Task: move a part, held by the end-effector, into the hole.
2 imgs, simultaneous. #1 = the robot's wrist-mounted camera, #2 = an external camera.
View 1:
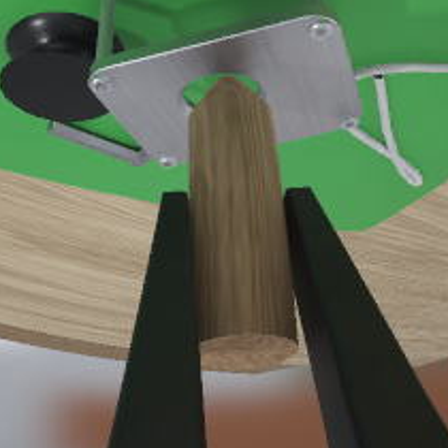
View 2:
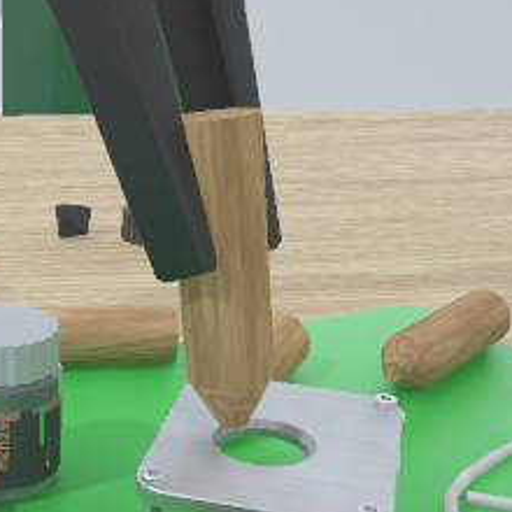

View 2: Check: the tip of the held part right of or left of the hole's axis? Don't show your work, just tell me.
left
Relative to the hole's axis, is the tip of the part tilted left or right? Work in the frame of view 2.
right
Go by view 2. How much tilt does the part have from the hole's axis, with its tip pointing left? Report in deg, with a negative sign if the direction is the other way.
-9
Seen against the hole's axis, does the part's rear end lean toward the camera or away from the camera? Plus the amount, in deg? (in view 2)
away, 4°
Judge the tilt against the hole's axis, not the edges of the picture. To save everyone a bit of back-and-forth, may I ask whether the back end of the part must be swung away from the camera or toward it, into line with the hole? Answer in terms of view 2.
Toward
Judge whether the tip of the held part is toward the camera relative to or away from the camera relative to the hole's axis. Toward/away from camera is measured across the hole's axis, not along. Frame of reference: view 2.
away
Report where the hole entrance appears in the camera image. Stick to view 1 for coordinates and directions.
(222, 99)
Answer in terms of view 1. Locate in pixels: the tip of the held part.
(228, 84)
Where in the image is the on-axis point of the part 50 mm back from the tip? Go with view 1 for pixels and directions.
(237, 230)
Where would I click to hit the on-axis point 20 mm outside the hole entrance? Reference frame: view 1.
(225, 156)
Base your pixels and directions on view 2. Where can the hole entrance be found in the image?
(264, 441)
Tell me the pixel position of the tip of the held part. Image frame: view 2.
(233, 422)
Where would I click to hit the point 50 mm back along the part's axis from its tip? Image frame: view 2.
(221, 242)
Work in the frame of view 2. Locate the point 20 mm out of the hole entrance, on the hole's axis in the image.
(271, 372)
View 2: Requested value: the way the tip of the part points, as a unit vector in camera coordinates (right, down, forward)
[0.11, 0.93, 0.35]
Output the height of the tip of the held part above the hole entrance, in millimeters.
2 mm
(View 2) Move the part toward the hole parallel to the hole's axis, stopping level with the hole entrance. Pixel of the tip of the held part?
(233, 428)
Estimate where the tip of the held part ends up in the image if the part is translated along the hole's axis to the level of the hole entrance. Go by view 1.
(227, 80)
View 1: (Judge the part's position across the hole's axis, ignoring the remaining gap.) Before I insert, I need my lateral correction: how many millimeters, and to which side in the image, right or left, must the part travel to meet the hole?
2 mm, left
